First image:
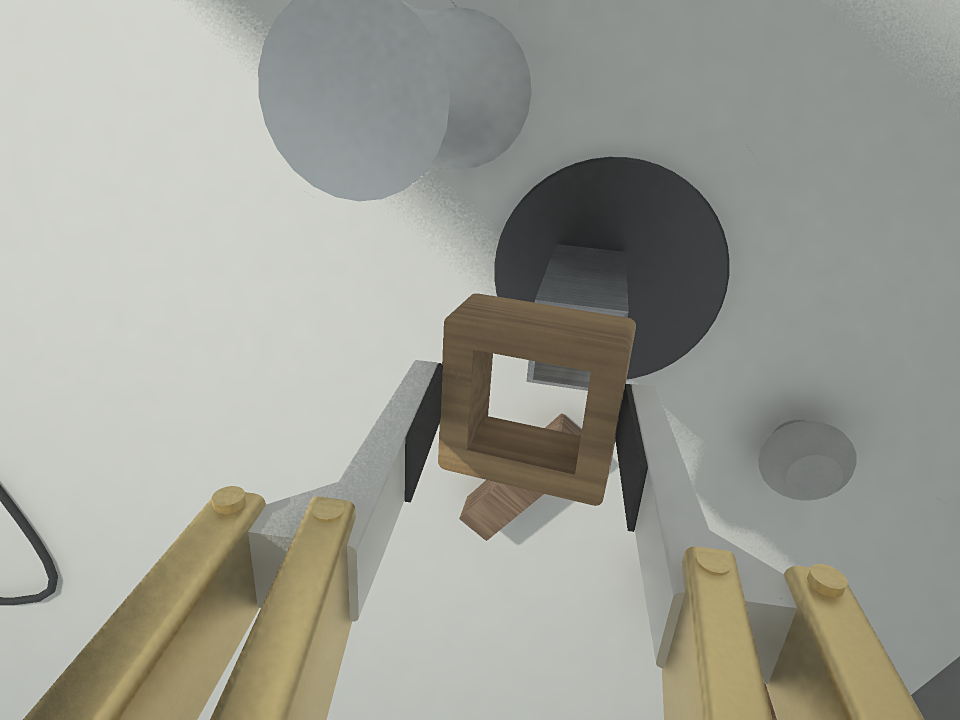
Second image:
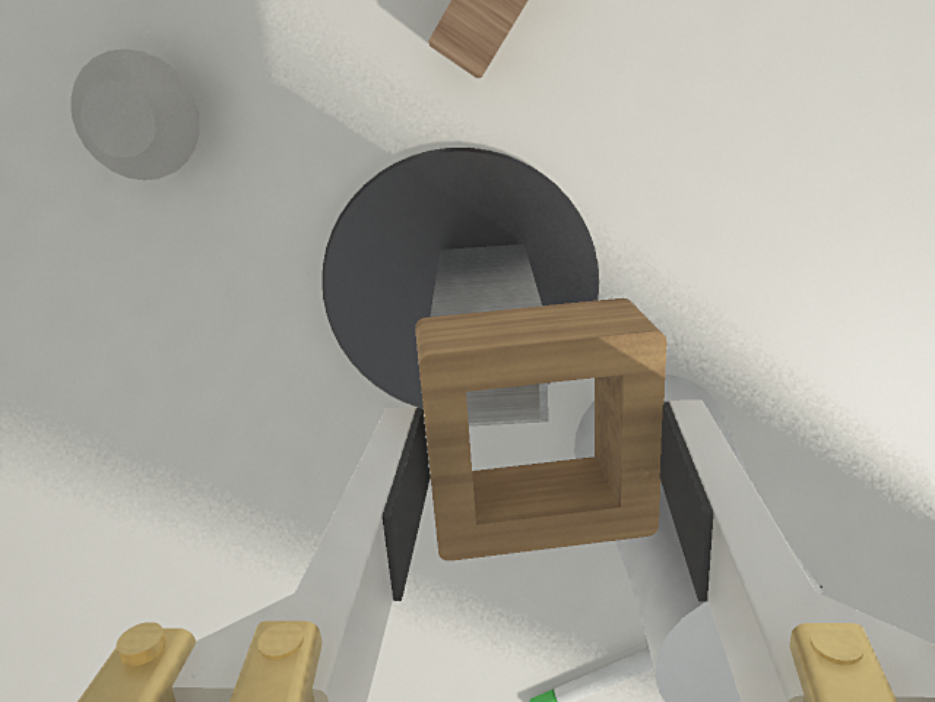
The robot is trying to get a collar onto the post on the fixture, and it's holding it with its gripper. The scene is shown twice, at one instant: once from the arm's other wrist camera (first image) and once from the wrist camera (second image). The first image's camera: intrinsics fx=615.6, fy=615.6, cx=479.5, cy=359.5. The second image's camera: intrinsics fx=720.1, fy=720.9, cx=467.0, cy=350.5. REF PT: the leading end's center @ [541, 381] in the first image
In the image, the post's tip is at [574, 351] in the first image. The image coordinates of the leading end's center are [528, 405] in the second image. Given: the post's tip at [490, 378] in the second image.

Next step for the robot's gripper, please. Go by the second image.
Swing the collar's back end 6.0 degrees to the left, pivoting on its leading end. Shift the collar 7.1 mm to the left and 1.4 mm away from the viewer. Then guide it straight on.
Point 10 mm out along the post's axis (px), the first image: [572, 366]
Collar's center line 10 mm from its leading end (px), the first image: [532, 398]
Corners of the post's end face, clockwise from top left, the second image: [438, 336], [537, 330], [540, 418], [446, 424]
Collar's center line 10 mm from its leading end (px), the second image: [538, 430]
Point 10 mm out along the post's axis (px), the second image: [492, 398]
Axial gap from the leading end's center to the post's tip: 17.7 mm
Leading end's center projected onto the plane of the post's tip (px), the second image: [522, 369]
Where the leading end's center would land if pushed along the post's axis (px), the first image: [548, 353]
